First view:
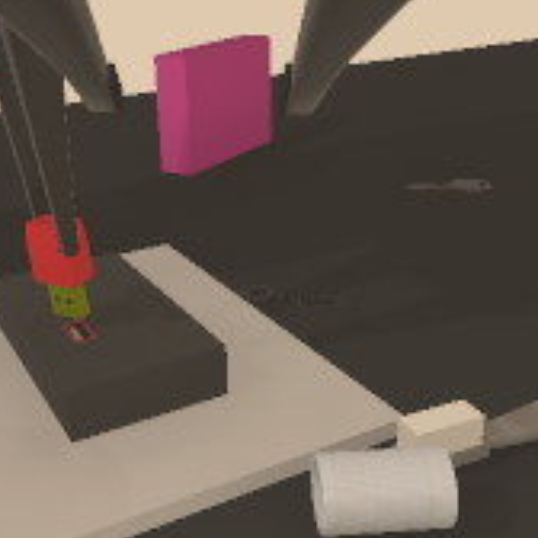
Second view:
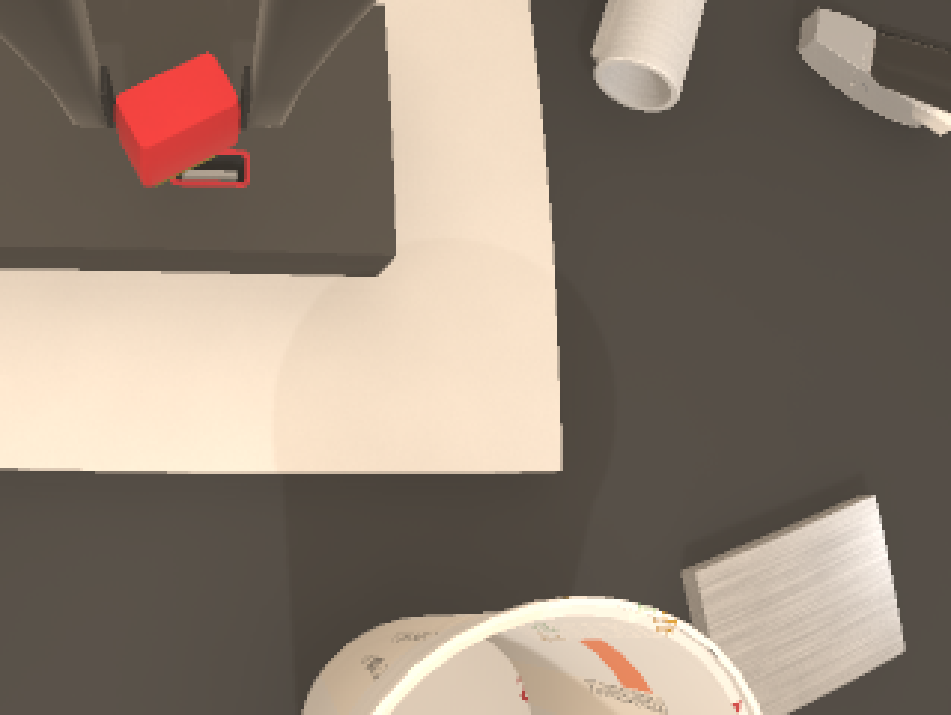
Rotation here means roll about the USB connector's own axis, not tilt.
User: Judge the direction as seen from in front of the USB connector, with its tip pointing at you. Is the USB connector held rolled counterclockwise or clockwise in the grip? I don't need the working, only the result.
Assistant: Clockwise

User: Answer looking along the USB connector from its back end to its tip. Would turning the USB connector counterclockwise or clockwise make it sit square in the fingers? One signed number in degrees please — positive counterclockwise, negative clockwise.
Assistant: -28

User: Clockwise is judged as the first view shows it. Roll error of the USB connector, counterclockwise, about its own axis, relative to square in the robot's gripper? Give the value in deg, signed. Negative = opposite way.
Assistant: 28

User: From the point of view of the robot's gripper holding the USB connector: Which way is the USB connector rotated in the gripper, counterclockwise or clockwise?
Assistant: Counterclockwise
